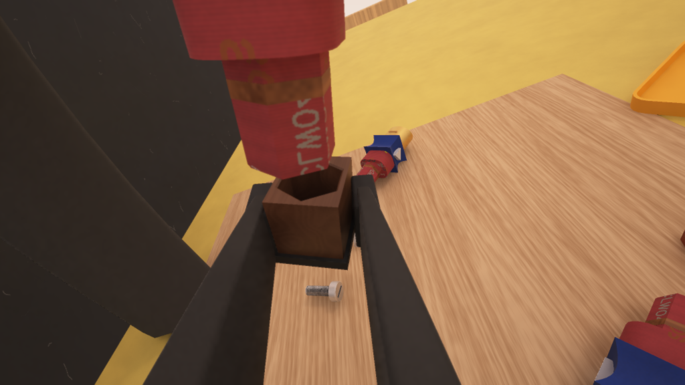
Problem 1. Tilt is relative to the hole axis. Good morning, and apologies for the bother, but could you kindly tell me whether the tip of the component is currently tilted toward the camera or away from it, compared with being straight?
Toward
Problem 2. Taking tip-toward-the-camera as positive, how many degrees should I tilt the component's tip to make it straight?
-7 degrees
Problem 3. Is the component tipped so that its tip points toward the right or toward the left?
Its tip points toward the left.
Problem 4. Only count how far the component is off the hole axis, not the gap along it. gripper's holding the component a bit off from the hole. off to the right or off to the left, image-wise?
to the left
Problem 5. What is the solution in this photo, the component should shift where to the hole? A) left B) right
B
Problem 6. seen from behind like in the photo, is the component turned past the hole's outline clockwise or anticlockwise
anticlockwise
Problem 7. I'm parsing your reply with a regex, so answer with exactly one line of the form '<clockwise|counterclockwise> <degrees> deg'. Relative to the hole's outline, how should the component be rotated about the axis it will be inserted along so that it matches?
clockwise 4 deg
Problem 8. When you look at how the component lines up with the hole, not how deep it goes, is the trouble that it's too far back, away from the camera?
No
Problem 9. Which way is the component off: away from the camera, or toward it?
toward
